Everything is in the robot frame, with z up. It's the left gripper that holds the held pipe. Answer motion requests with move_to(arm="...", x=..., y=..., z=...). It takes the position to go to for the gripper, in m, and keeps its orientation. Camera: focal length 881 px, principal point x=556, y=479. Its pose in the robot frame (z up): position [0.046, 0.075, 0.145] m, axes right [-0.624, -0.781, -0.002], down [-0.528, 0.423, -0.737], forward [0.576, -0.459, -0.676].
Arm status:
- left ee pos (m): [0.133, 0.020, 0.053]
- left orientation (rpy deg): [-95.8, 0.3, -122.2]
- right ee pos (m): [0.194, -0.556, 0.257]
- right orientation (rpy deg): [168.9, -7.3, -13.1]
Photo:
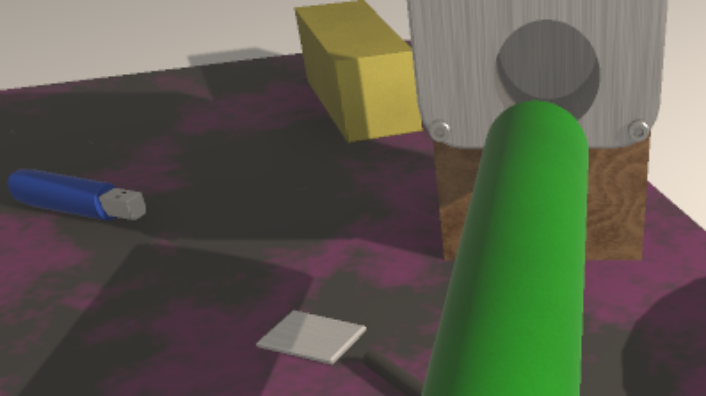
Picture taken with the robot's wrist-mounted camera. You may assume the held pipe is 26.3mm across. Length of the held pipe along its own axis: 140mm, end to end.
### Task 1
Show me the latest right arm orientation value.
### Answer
[168.9, -7.3, -13.1]
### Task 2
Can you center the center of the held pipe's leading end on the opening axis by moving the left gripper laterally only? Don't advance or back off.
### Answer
move_to(arm="left", x=0.131, y=0.018, z=0.066)
